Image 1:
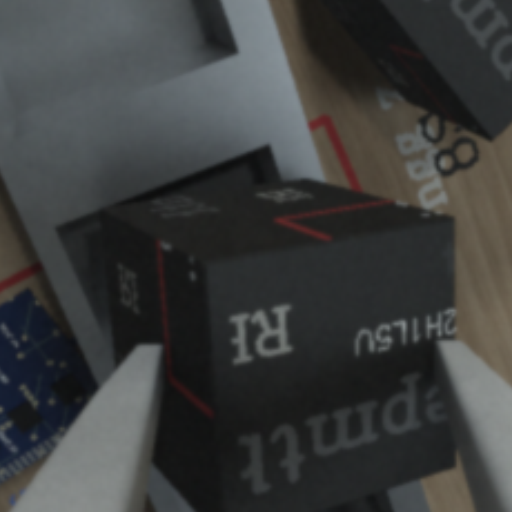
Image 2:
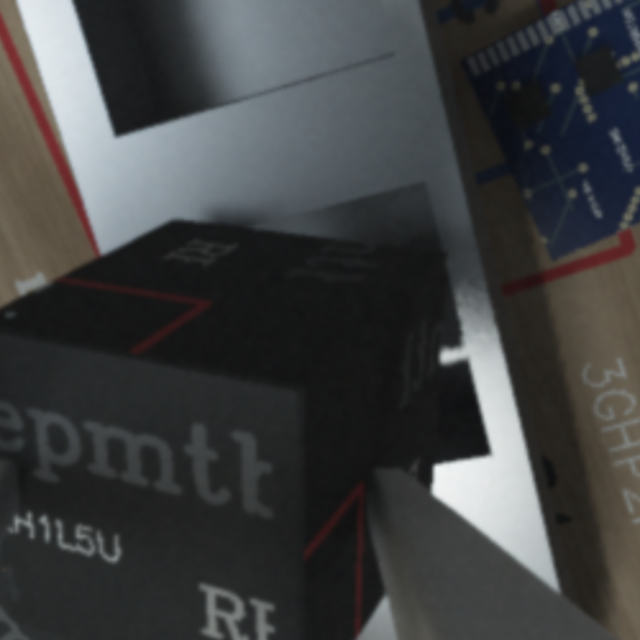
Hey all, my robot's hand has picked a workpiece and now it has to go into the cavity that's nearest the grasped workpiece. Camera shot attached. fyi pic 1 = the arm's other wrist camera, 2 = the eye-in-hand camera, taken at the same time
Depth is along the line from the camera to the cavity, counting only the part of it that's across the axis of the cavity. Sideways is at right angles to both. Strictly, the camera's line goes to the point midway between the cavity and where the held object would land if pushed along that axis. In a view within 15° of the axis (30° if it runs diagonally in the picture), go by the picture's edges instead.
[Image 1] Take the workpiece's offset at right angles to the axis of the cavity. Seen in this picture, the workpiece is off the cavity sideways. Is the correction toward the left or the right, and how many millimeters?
Toward the left, 1.2 mm

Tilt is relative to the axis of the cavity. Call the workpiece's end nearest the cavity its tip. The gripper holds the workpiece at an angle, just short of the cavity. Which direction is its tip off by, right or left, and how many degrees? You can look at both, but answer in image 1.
Left, 15 degrees

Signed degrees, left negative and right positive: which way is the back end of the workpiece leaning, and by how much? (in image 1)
+15°

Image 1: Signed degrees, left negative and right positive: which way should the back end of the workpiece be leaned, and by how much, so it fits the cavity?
-15°

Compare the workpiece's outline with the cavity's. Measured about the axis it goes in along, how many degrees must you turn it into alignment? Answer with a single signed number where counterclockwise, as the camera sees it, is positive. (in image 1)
+17 degrees

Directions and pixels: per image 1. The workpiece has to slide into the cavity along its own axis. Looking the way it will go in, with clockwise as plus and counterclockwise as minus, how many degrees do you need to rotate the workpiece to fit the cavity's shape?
-17°

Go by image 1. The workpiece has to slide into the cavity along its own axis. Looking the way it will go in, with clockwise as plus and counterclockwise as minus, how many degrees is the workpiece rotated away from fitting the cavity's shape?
+17°
